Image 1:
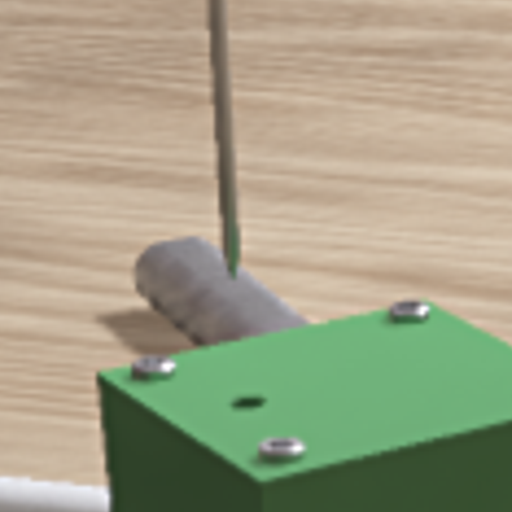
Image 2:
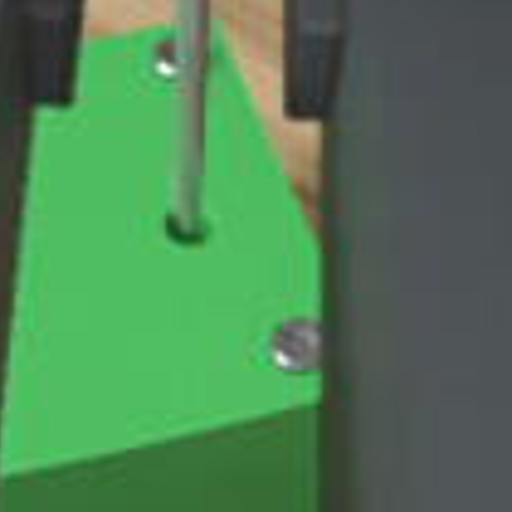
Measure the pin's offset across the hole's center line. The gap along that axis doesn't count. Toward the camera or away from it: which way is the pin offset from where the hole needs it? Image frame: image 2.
Toward
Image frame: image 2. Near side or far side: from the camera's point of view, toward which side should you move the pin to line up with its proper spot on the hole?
Far side
